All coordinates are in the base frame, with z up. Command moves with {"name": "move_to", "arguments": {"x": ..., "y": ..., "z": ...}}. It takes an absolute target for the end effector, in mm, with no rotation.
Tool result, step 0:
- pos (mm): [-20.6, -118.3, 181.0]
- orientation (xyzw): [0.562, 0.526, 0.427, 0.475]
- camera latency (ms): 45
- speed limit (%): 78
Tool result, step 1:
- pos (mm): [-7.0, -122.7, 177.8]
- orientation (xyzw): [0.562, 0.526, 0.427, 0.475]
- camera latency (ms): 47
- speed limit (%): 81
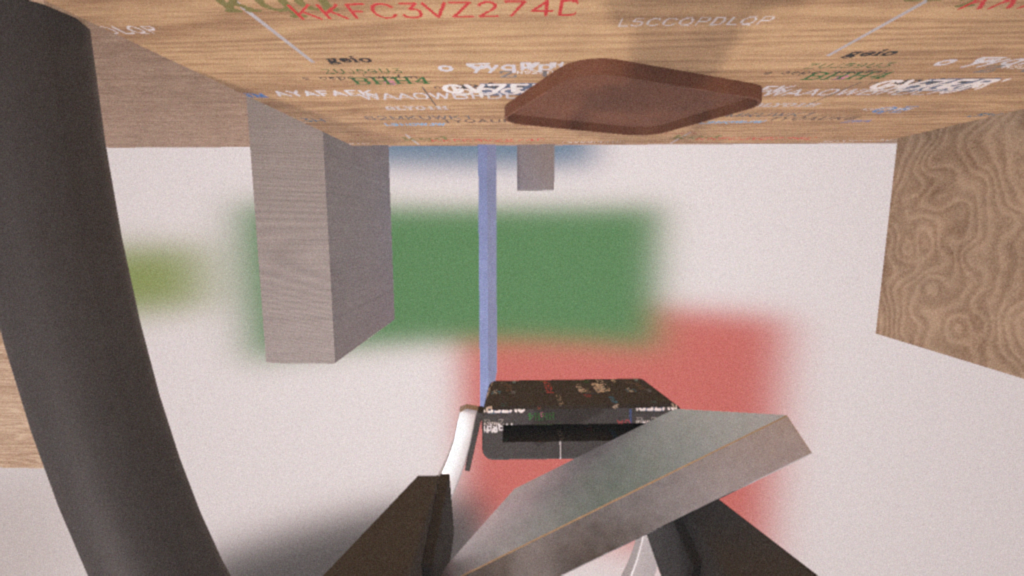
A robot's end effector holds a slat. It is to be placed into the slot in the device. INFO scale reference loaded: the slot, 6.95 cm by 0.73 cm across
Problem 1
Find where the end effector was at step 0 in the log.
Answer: [-20.6, -118.3, 181.0]

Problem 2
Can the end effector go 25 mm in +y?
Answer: {"name": "move_to", "arguments": {"x": -7.0, "y": -97.7, "z": 177.8}}
